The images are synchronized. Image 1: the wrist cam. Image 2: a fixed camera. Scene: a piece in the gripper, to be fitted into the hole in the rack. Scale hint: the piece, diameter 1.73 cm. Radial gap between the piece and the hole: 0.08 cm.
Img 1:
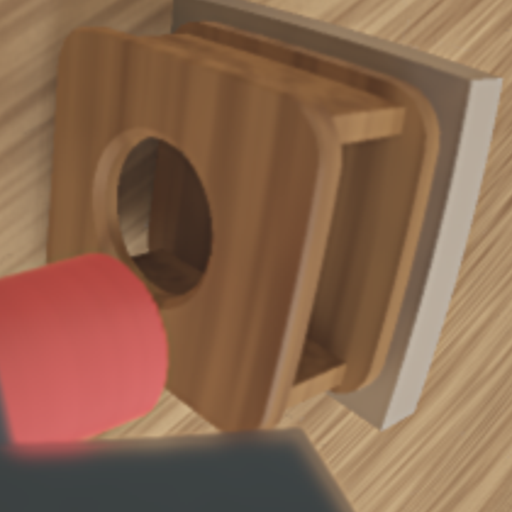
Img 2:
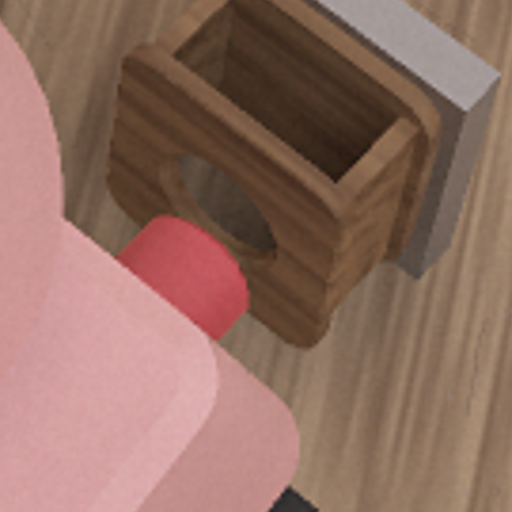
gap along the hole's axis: 12 mm
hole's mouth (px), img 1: (148, 219)
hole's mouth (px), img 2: (217, 211)
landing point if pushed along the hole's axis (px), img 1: (203, 308)
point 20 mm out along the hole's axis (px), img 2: (124, 307)
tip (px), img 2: (203, 260)
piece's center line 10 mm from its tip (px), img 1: (37, 361)
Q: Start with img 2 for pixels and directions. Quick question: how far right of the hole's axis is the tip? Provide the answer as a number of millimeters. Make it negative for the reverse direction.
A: 3
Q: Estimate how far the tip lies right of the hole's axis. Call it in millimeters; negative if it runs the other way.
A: 3
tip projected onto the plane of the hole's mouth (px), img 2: (260, 201)
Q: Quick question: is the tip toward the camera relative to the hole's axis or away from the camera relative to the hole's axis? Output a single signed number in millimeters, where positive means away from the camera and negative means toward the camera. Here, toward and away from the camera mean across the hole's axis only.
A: -12
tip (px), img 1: (117, 334)
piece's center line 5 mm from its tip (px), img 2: (180, 285)
